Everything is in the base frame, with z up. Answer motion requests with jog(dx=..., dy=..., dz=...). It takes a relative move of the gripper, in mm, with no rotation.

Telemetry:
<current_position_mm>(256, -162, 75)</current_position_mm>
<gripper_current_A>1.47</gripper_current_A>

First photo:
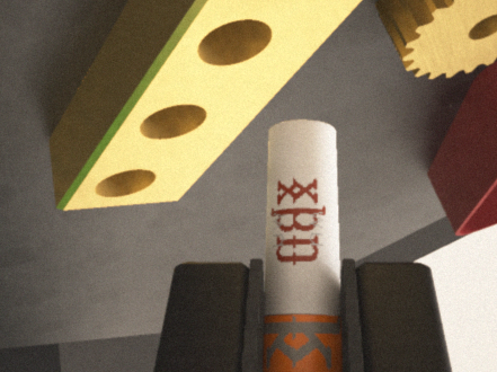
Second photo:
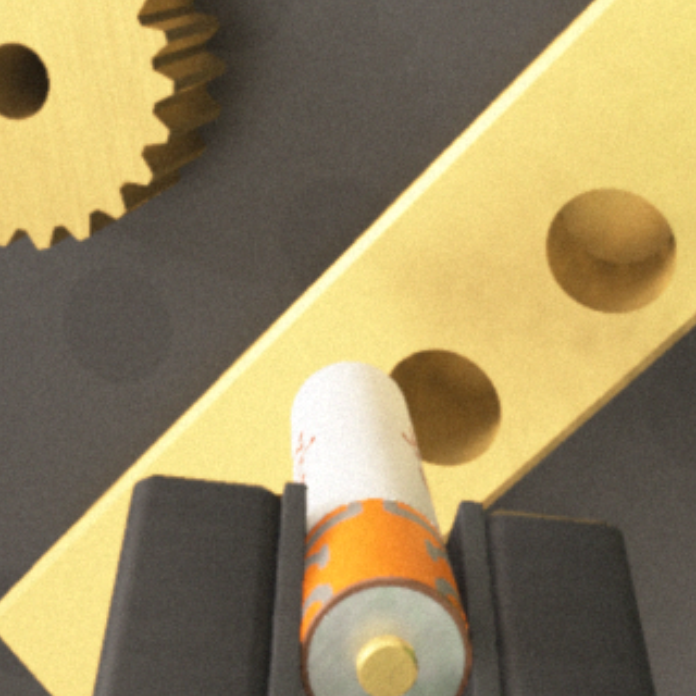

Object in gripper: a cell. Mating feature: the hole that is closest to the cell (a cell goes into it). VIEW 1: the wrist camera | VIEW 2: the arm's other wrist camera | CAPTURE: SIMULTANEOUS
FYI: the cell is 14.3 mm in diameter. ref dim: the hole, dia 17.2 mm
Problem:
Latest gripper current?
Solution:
1.47 A

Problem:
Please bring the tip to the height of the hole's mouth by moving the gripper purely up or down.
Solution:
jog(dx=0, dy=0, dz=-22)
